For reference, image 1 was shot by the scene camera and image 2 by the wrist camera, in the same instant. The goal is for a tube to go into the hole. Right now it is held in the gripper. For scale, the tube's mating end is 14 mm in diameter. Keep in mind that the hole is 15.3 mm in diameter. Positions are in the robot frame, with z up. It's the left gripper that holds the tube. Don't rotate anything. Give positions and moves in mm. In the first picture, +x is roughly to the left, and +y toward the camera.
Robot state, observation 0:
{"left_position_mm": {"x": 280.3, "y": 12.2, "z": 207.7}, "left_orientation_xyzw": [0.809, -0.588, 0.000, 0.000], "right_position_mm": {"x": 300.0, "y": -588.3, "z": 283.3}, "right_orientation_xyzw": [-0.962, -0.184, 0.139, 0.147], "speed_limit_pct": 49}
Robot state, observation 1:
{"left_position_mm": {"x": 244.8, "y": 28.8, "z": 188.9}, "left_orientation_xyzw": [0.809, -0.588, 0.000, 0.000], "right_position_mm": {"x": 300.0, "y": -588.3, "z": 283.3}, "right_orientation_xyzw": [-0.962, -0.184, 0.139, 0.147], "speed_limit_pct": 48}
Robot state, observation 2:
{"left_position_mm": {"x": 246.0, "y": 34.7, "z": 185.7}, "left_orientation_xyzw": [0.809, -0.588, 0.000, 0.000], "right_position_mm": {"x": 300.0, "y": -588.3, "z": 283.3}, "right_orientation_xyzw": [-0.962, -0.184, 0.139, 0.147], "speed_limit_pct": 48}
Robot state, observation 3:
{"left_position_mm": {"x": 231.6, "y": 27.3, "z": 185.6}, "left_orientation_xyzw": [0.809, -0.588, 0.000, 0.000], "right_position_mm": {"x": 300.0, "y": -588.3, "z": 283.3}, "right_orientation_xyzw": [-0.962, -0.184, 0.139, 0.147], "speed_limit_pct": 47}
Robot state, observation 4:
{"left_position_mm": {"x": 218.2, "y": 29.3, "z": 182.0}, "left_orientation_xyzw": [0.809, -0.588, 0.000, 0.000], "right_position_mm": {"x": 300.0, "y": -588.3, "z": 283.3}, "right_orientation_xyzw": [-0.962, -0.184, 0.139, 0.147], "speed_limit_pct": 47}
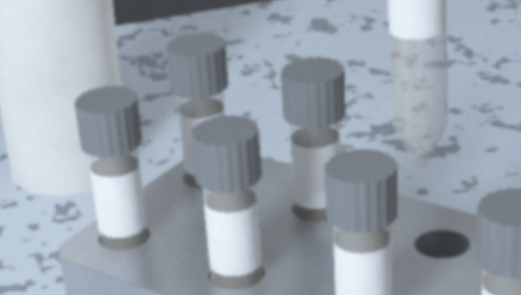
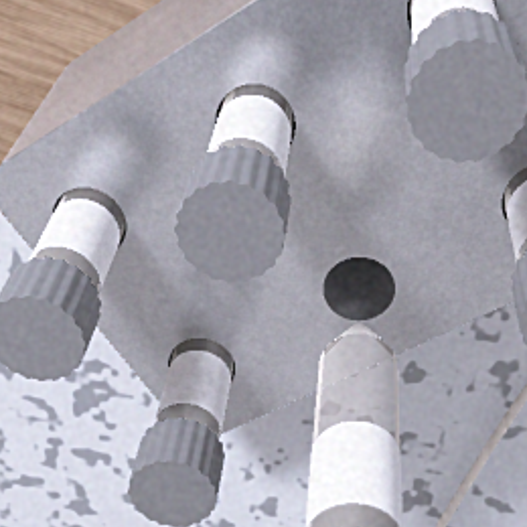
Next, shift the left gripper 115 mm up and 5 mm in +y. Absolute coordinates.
{"x": 218.2, "y": 34.3, "z": 297.0}

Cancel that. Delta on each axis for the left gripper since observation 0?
{"x": -62.1, "y": 17.1, "z": -25.7}

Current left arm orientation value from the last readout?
[0.809, -0.588, 0.000, 0.000]

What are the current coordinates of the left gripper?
{"x": 218.2, "y": 29.3, "z": 182.0}
